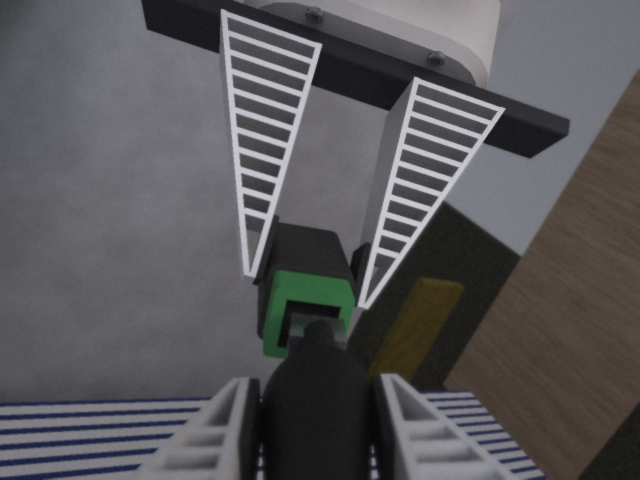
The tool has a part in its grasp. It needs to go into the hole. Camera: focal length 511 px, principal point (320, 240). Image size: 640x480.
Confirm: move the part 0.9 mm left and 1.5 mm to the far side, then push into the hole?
No. That move goes the wrong way. Swing the part's tail end 4 degrees right and 4 degrees to the far side, pivoting on its tip. Roll it 3 degrees clockwise, as seen from its tail end. Move the part 0.9 mm left and 1.5 mm to the near side. Then guide it straight in.
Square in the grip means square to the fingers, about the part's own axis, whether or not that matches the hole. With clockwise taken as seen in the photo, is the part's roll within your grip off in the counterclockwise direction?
No
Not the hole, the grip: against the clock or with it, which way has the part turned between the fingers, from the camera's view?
with
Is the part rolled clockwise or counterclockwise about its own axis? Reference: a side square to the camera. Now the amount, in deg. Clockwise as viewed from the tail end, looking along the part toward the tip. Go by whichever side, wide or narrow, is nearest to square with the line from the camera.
Clockwise, 10 degrees
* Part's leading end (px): (314, 337)
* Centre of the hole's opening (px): (308, 327)
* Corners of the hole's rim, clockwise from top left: (287, 300), (340, 307), (328, 352), (277, 346)
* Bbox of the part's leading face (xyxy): [286, 312, 342, 361]
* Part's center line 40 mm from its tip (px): (317, 467)
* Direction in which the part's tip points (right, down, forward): [-0.02, -0.32, 0.95]
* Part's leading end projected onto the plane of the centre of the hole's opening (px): (313, 332)
